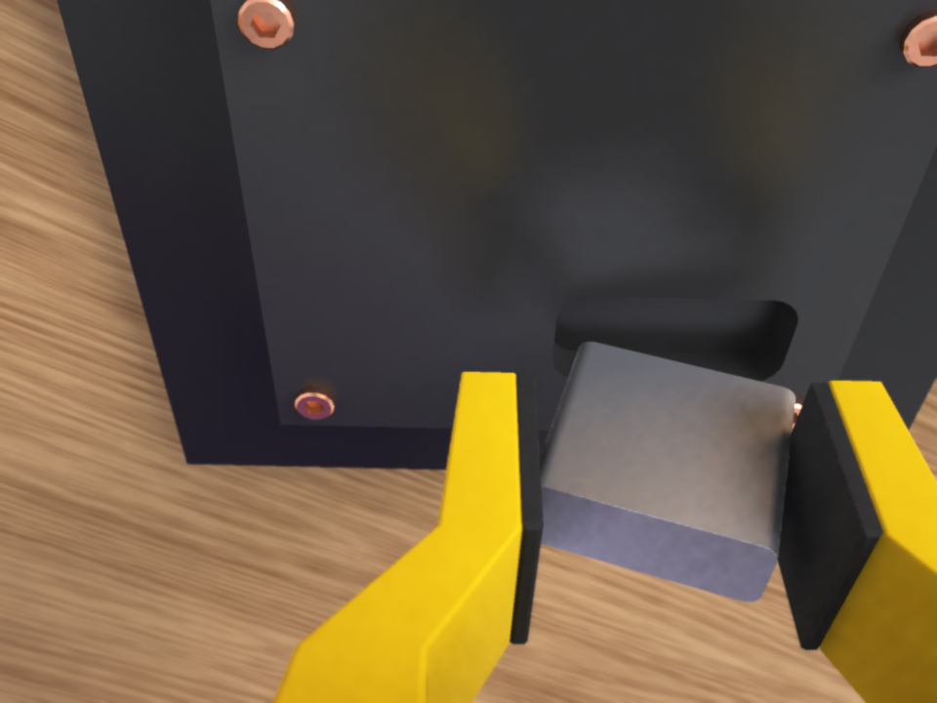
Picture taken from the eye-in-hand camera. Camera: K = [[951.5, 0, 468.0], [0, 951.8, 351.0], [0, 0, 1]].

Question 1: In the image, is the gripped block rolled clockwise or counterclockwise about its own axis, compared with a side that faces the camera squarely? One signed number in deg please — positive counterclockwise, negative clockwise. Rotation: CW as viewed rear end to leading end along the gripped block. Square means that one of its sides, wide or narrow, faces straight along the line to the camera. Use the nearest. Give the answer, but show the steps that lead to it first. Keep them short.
Across its leading end, its midline runs from (575, 367) to (787, 419)
Square to the camera, that would run from (575, 369) to (788, 418)
So it's rolled about 1° clockwise
Answer: -1

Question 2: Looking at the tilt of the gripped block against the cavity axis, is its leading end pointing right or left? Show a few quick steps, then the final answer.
Leading end at (679, 393)
20 mm back along its center line: (650, 518)
If it were straight, that would be at (706, 525)
The difference has a component of 54.1 px left
At about 9.22 px/mm, that's 54.1 / 9.22 = 5.9 mm
Its rear end leans asin(5.9 / 20) = 17° that way, so its leading end points right
Answer: right
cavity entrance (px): (672, 341)
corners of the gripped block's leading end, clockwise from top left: (579, 338), (799, 390), (777, 447), (571, 395)
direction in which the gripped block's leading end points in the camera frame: [0.31, -0.66, 0.68]
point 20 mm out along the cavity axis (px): (697, 459)
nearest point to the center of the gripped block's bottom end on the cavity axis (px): (683, 392)
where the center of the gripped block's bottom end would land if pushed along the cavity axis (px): (668, 342)
